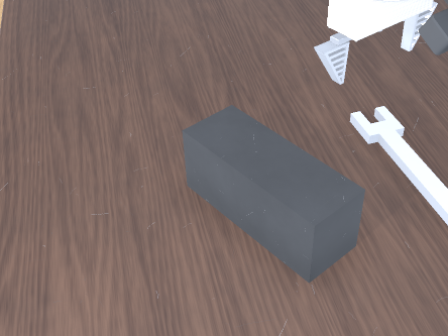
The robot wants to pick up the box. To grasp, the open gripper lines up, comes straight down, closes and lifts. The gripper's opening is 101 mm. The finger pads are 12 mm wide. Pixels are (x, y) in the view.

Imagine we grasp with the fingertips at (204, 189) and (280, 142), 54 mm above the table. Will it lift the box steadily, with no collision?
Yes
